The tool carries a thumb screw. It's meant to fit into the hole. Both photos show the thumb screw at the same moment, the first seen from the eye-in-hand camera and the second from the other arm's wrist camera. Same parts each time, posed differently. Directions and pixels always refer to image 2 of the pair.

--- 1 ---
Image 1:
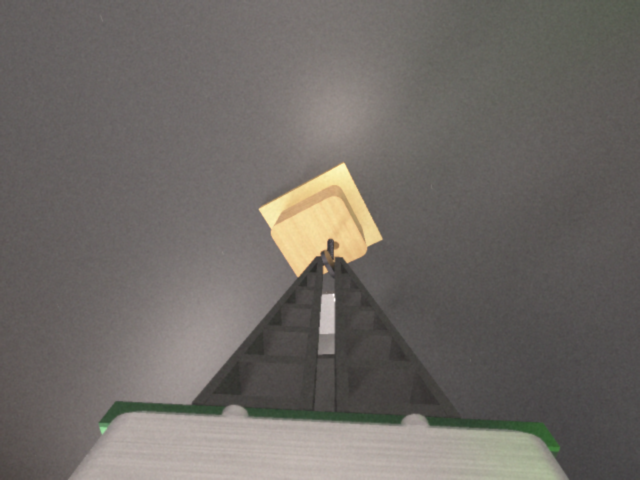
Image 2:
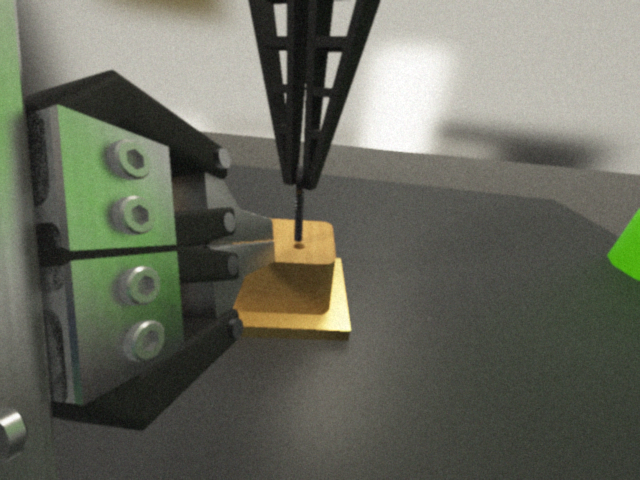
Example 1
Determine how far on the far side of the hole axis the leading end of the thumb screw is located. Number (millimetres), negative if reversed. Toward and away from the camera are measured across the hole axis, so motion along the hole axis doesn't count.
3.8

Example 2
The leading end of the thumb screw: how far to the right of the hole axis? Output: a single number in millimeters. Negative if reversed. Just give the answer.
-0.5

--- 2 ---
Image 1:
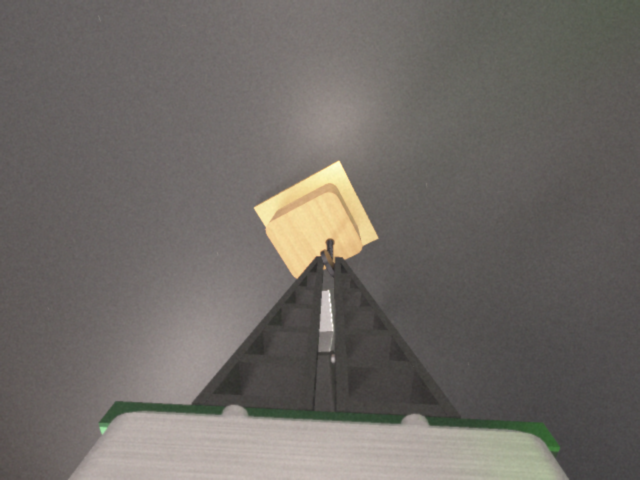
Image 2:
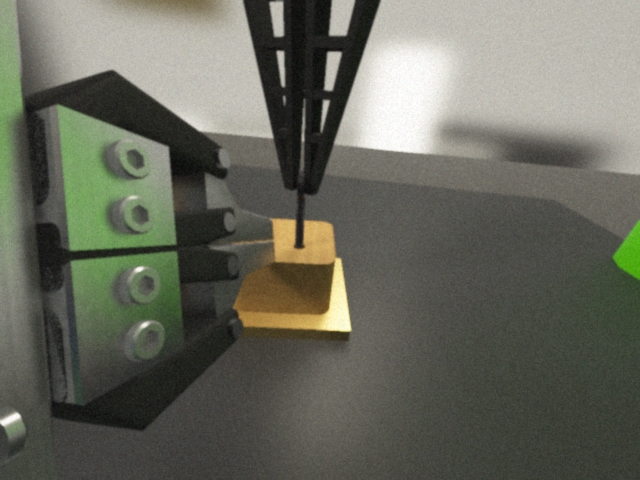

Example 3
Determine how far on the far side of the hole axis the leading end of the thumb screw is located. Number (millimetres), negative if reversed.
0.0

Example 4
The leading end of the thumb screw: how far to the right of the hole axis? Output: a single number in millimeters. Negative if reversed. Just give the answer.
0.0

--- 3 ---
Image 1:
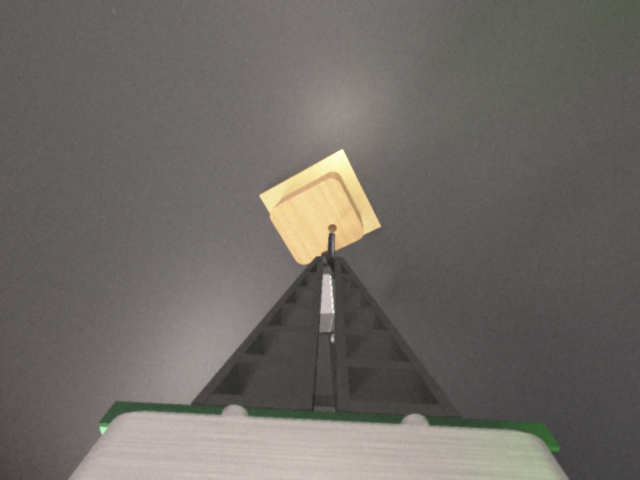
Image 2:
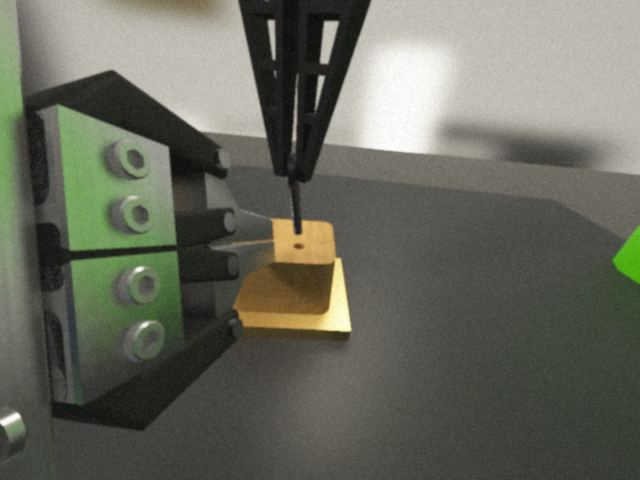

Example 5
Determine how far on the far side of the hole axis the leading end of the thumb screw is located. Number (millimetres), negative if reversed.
-1.1

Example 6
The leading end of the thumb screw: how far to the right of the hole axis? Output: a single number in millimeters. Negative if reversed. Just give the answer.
-0.7

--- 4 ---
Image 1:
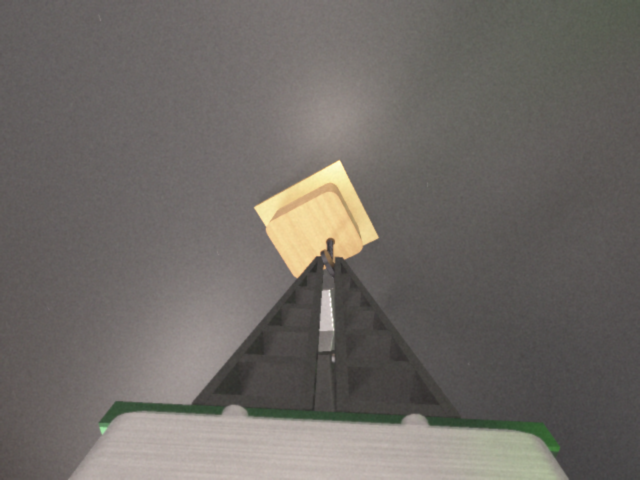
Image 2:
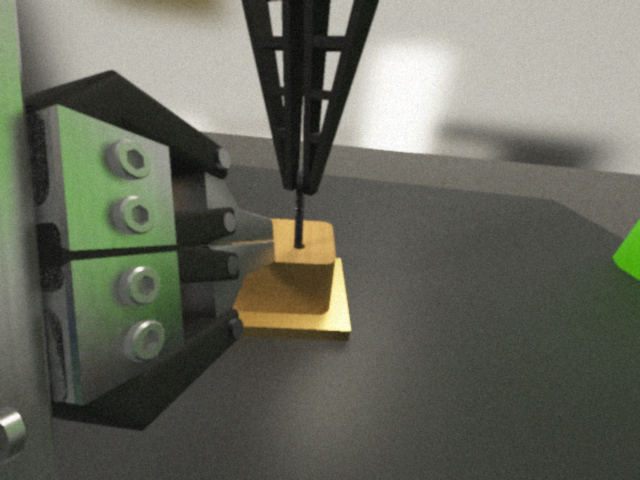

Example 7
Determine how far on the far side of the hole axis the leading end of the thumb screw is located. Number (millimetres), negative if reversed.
-0.2

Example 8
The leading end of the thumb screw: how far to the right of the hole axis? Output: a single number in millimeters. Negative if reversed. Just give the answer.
-0.4

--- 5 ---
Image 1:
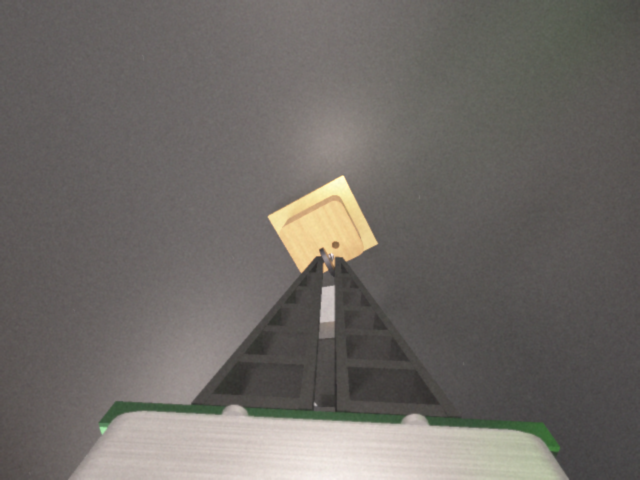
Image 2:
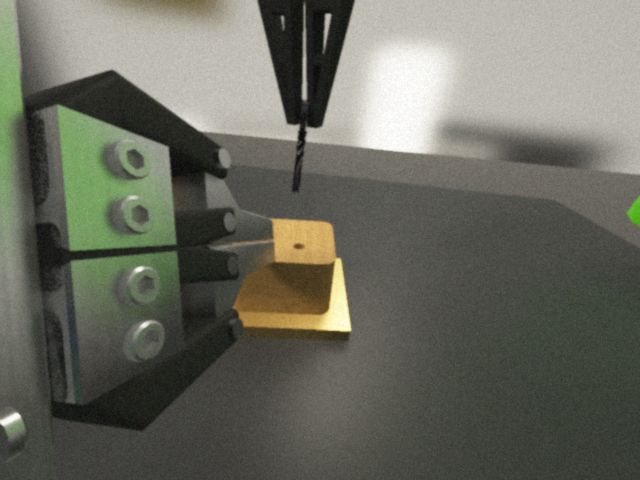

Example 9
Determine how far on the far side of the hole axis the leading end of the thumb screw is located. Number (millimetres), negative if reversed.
2.2

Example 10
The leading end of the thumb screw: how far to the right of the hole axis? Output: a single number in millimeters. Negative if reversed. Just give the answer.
-2.3
